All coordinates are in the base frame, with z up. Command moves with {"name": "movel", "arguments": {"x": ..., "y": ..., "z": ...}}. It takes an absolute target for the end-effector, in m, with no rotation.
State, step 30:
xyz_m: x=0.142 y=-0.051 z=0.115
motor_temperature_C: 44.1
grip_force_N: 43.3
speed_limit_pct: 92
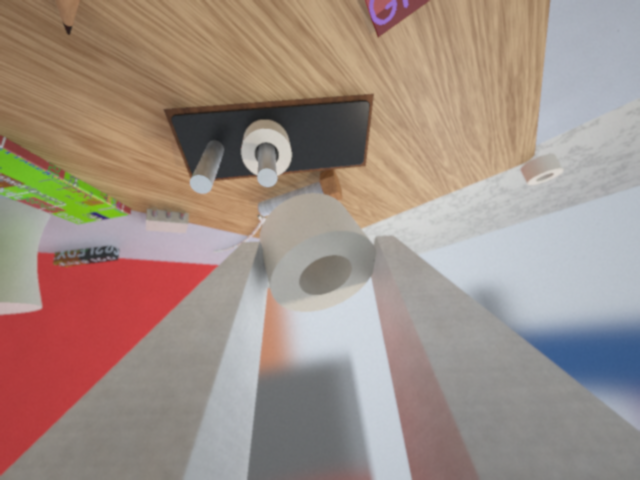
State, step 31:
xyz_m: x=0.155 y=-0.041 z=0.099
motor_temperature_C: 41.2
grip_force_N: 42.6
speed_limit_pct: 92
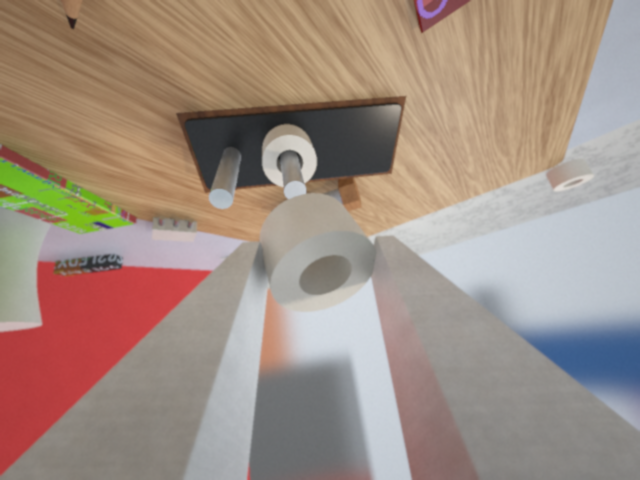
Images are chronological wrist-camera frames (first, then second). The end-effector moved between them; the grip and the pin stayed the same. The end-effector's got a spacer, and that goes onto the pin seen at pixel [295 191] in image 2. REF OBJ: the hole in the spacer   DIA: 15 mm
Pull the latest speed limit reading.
92%
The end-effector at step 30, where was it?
x=0.142 y=-0.051 z=0.115
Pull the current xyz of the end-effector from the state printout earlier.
x=0.155 y=-0.041 z=0.099
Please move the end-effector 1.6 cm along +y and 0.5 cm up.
{"name": "movel", "arguments": {"x": 0.155, "y": -0.025, "z": 0.104}}
